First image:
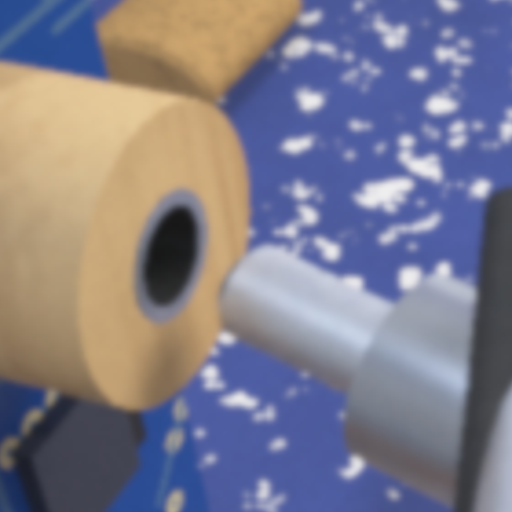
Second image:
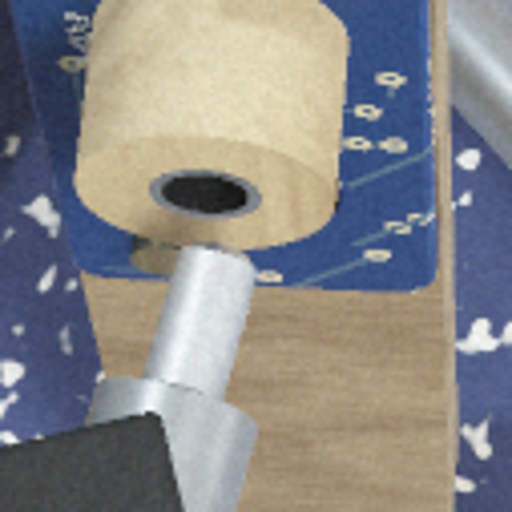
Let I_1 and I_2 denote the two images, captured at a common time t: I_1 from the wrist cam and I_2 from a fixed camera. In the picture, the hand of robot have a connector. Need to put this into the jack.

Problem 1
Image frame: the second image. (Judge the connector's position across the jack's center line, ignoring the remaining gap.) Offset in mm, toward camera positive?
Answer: -2.1 mm
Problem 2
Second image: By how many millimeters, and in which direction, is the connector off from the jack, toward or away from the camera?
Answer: 2.1 mm away from the camera
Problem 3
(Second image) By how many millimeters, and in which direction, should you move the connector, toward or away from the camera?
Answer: 2.1 mm toward the camera
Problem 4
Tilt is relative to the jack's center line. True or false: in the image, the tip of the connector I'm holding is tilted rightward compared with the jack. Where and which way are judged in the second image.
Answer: True
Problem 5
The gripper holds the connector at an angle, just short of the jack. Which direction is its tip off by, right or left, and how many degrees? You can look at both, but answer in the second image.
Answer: Right, 10 degrees
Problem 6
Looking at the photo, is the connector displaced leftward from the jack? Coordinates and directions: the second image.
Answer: No
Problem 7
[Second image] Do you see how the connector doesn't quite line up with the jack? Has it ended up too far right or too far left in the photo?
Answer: It's ended up too far right.
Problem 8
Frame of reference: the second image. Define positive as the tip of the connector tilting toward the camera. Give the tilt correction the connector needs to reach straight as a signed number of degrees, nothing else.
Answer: -8
